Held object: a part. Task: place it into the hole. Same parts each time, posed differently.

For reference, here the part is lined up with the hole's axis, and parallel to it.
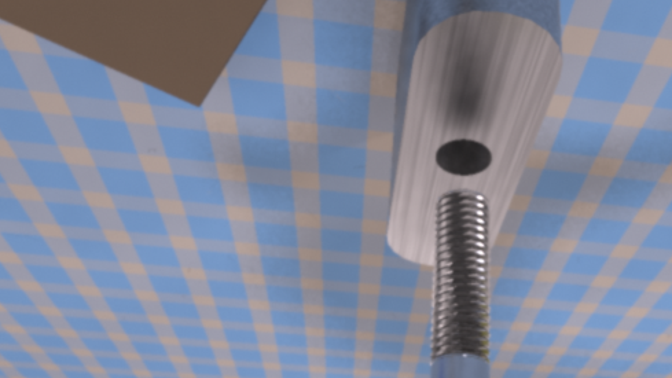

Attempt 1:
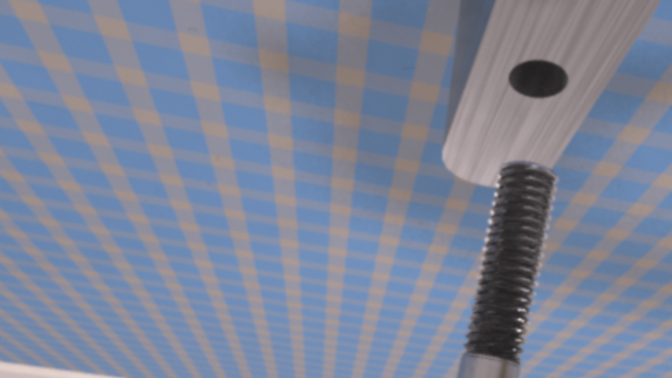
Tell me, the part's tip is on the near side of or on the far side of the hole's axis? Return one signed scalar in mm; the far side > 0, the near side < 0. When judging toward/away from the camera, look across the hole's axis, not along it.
-4
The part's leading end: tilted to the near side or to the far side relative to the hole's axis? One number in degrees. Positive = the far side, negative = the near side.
-9
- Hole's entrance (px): (538, 79)

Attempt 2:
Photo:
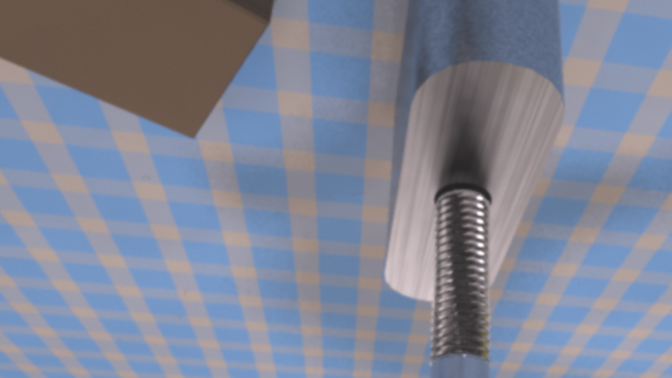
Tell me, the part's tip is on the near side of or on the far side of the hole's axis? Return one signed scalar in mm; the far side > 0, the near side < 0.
0
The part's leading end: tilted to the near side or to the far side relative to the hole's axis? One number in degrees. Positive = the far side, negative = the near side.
0
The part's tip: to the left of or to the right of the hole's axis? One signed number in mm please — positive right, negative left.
0
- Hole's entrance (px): (462, 200)

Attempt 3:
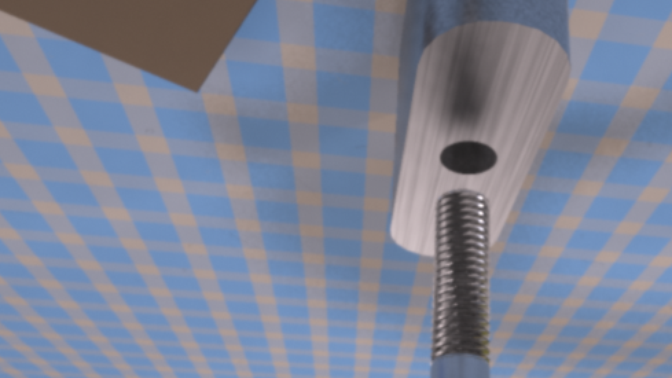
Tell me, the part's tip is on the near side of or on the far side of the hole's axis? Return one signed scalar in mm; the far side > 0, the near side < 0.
1
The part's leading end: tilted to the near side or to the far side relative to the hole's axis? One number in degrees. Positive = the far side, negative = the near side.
4
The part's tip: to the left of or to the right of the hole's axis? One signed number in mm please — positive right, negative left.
-1
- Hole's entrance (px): (468, 158)

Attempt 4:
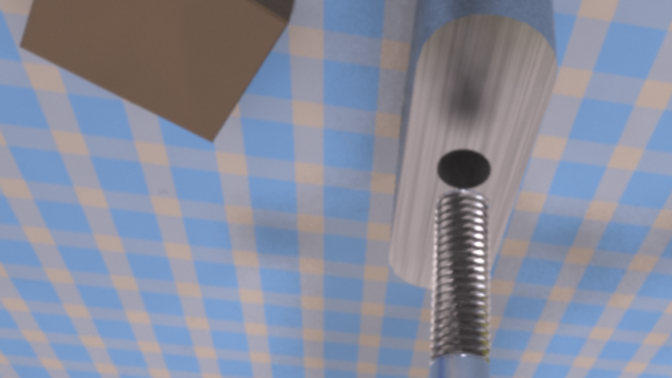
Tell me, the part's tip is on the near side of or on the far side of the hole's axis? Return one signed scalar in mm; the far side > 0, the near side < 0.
-4
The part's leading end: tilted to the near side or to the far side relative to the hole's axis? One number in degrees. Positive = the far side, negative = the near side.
-8
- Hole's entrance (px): (463, 169)

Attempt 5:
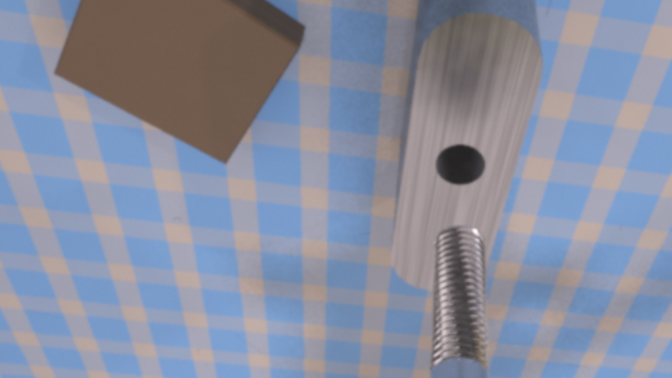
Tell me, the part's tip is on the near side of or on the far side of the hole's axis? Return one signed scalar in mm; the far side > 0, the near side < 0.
0
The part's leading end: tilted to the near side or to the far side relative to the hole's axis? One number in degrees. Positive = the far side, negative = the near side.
0
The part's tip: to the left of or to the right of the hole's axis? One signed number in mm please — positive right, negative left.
0
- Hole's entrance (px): (460, 165)

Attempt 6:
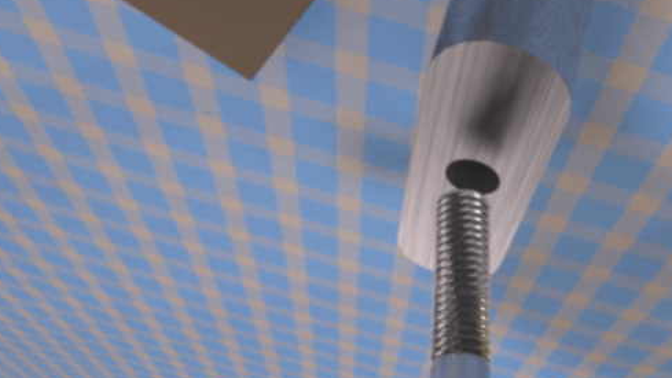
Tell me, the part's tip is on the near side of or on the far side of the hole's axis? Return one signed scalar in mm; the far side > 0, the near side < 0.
-2
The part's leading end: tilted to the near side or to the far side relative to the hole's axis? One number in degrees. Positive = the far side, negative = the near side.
2
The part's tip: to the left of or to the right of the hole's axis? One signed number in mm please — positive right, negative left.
0
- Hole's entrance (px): (472, 177)

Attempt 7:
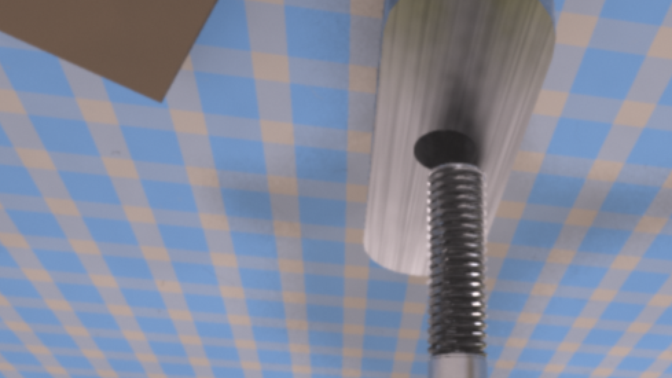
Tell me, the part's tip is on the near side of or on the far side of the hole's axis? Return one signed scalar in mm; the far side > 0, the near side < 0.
3
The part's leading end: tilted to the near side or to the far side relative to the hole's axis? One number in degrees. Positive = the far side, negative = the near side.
-14
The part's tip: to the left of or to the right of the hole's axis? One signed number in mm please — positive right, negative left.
2
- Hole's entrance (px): (445, 151)
